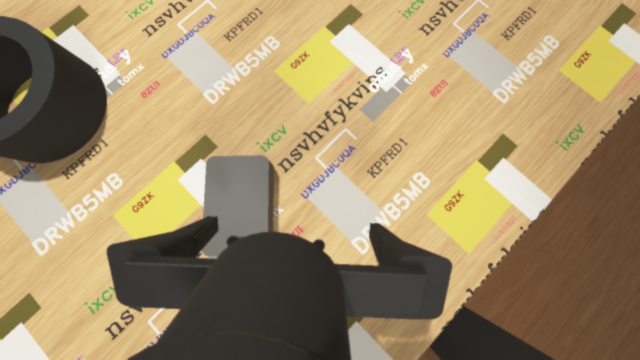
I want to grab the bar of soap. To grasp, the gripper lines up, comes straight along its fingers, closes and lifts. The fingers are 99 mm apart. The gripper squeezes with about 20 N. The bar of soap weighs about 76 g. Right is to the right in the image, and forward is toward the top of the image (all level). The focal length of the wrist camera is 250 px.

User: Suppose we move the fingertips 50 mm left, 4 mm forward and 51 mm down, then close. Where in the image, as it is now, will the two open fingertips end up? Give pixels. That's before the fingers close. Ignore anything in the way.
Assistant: (184, 218) and (299, 223)

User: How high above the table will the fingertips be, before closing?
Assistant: 6 mm

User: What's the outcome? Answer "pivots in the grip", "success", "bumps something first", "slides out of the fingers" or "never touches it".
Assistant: success
